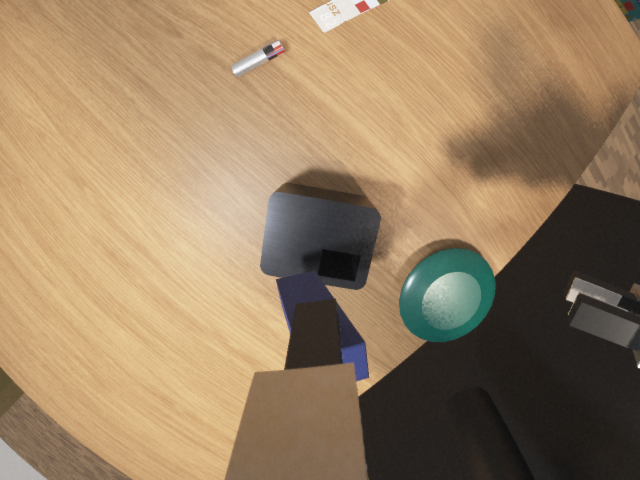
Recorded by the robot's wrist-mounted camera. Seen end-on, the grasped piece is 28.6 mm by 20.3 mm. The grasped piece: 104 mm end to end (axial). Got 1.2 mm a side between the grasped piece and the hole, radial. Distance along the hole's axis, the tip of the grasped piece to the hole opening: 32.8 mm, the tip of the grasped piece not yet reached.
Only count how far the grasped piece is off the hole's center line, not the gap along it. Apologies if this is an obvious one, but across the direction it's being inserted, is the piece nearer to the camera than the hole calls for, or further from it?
further

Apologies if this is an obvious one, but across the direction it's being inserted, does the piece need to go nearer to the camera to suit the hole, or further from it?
nearer

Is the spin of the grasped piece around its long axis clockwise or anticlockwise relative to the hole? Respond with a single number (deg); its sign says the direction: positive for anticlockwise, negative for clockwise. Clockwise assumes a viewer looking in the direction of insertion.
18.6

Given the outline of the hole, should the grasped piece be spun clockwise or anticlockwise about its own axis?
Clockwise

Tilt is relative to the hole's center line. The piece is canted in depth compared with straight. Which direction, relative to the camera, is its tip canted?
Away from the camera

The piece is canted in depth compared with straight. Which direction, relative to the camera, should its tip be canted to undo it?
Toward the camera

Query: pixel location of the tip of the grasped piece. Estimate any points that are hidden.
(297, 287)

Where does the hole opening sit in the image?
(339, 266)

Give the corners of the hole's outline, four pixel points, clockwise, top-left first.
(323, 249), (361, 256), (355, 281), (318, 275)

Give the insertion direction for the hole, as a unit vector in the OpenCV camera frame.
[0.02, -0.29, 0.96]

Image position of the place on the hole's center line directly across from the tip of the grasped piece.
(341, 282)

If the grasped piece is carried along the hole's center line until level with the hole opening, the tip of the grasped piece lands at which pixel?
(300, 270)
